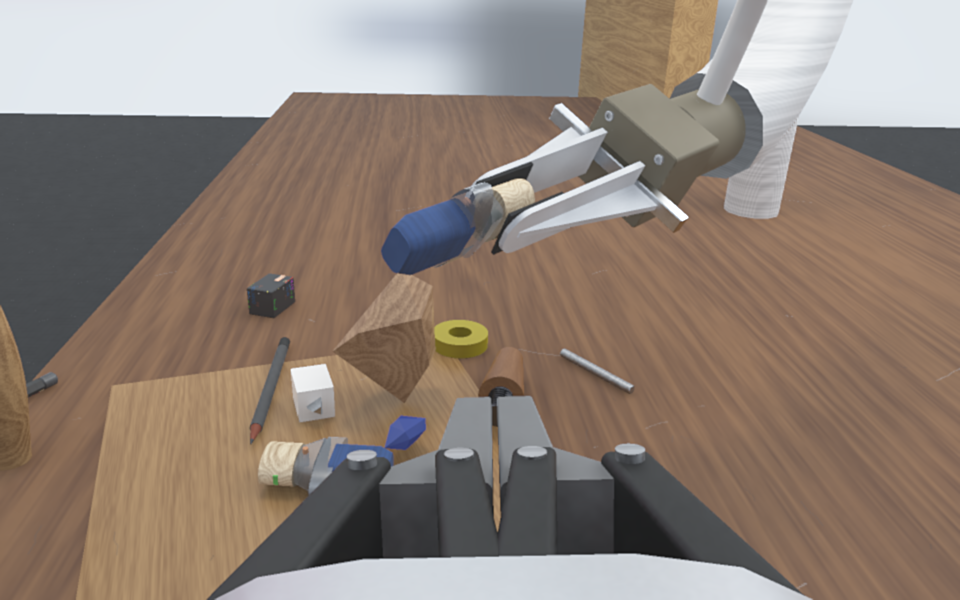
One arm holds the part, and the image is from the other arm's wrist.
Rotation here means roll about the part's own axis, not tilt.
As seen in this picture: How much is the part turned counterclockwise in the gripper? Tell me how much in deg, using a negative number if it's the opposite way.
-8
